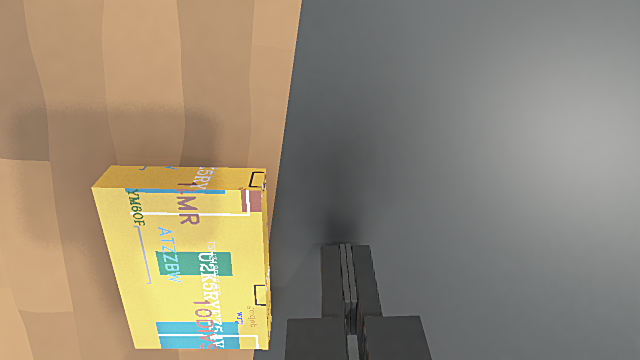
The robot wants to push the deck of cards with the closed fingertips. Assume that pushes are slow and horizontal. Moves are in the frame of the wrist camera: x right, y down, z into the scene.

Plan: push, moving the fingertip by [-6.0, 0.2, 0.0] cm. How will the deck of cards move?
It slides along with almost no turn.

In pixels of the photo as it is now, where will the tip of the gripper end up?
[200, 265]

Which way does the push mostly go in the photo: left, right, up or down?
left

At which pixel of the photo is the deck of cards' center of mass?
[195, 264]
